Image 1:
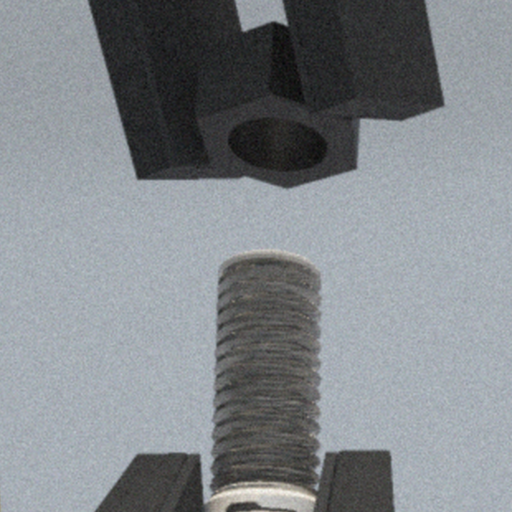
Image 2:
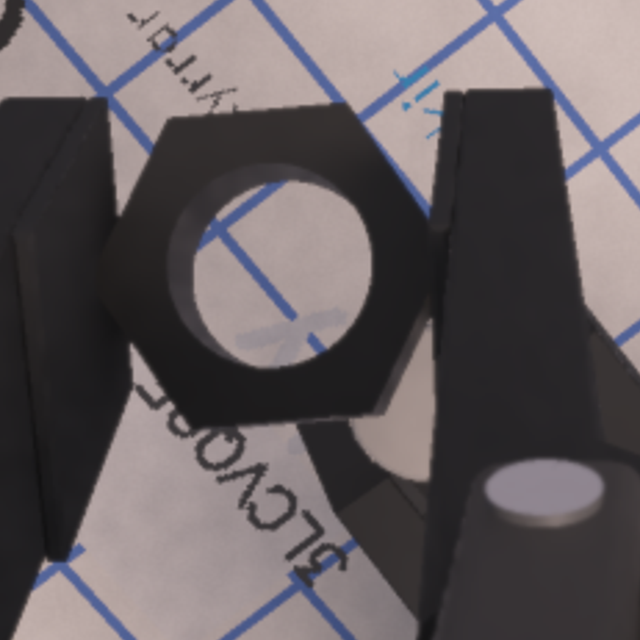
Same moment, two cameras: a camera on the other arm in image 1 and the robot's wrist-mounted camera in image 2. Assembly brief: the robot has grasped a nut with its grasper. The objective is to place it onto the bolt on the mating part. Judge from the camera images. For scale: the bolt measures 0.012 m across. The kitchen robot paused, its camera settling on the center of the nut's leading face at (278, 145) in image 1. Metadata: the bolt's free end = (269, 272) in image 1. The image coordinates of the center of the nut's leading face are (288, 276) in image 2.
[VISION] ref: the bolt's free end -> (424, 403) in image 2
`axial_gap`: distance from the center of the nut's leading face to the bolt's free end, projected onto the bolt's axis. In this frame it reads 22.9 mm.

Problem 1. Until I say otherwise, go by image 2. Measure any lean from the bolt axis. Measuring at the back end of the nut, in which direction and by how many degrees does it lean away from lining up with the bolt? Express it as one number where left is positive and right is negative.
-2°
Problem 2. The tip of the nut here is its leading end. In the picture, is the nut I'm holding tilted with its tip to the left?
Yes
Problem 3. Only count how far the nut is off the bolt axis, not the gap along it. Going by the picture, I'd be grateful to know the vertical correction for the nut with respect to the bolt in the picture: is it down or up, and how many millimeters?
Down, 8.5 mm
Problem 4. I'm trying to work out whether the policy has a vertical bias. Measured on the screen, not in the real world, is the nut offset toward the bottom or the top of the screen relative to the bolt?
Top
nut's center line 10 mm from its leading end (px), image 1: (283, 76)
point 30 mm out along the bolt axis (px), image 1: (275, 44)
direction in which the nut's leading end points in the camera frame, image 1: [-0.03, 0.95, -0.30]
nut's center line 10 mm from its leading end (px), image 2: (269, 264)
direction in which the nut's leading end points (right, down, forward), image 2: [0.01, 0.10, 0.99]
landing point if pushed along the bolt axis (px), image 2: (335, 290)
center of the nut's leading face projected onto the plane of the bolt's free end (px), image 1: (274, 312)
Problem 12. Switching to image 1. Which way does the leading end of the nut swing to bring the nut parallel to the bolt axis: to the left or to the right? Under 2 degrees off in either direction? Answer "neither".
right
